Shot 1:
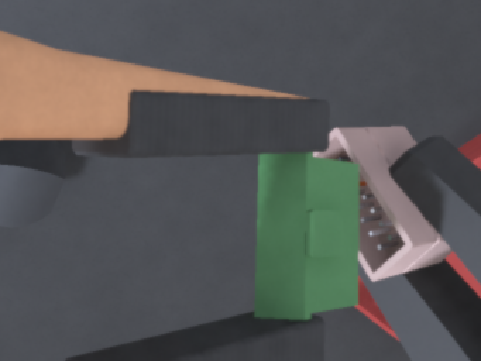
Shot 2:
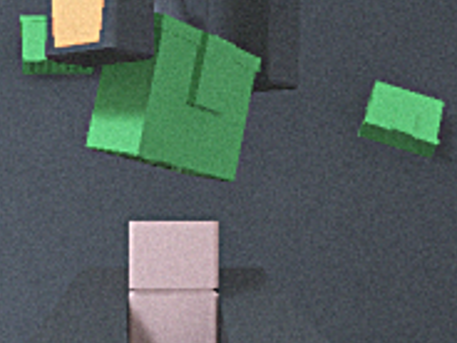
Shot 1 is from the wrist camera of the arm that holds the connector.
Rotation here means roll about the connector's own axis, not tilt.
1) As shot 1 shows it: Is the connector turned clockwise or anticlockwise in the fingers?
anticlockwise
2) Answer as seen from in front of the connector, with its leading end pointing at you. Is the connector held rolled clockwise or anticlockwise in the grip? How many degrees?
4.3° clockwise
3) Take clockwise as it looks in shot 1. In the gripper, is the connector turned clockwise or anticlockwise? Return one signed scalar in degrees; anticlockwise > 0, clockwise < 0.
4.3
